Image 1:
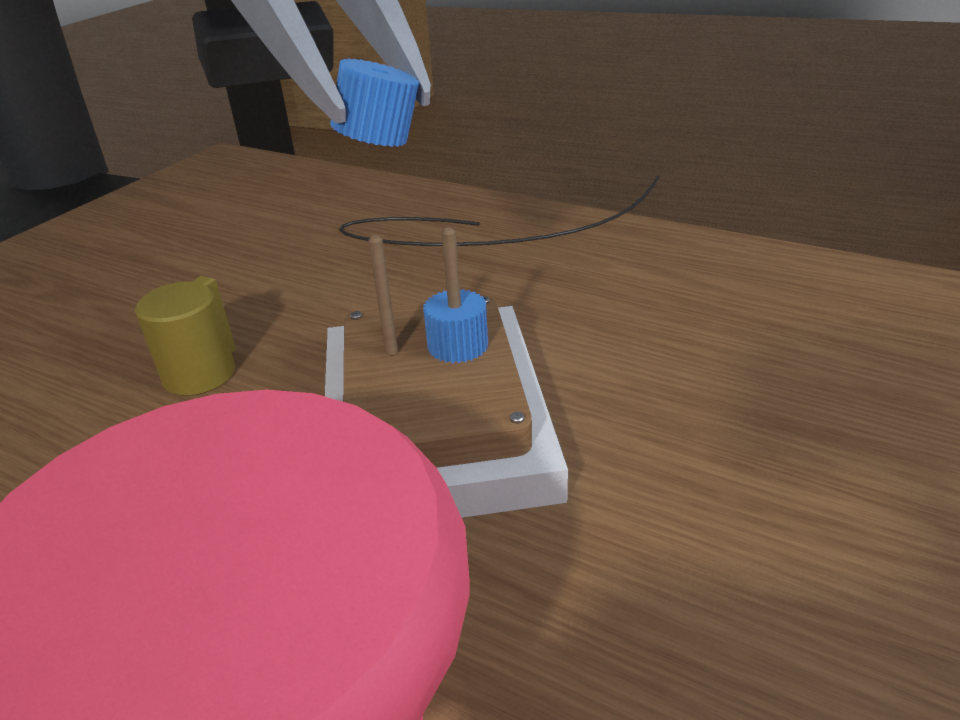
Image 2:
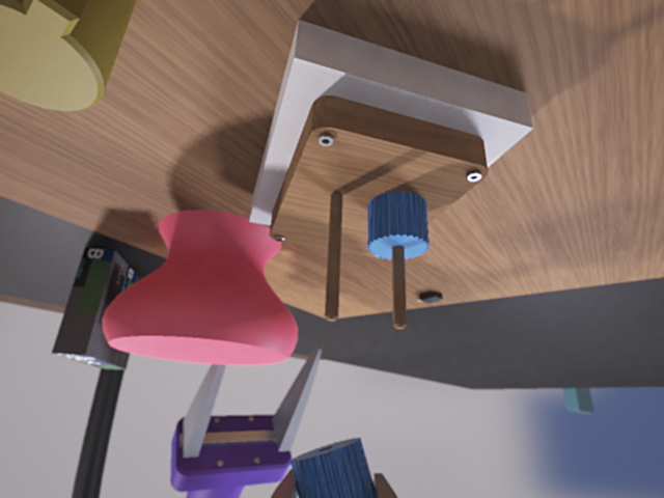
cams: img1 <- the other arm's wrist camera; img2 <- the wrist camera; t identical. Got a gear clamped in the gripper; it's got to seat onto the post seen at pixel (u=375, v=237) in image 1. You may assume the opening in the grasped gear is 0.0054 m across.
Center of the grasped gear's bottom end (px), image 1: (368, 132)
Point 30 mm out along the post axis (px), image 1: (363, 158)
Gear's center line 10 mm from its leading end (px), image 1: (374, 101)
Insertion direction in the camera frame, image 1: [0.05, 0.81, 0.58]
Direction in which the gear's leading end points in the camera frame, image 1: [-0.25, 0.84, 0.48]
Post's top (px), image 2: (331, 319)
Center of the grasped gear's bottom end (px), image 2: (325, 448)
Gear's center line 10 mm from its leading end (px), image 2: (333, 480)
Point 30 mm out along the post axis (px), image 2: (327, 409)
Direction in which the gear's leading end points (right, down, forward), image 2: [-0.27, -0.90, 0.34]
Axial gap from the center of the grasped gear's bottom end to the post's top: 42 mm
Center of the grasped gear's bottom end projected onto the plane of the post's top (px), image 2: (331, 326)
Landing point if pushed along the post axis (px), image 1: (385, 249)

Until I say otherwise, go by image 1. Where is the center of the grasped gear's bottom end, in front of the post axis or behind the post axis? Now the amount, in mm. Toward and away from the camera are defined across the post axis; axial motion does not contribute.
11 mm in front

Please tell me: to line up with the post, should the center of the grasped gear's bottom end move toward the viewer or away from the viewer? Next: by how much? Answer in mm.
11 mm away

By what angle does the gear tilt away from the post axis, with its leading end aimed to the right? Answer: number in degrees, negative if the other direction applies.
-18

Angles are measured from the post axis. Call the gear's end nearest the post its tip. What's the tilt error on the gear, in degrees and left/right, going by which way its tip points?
18° left

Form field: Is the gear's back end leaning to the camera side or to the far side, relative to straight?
The back end leans 3° to the far side.

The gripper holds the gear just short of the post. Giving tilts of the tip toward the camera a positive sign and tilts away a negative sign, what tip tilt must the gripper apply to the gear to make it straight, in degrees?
-3°

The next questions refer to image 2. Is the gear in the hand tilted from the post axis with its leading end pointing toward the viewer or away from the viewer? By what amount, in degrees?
2° toward

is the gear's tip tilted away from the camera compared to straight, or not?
no
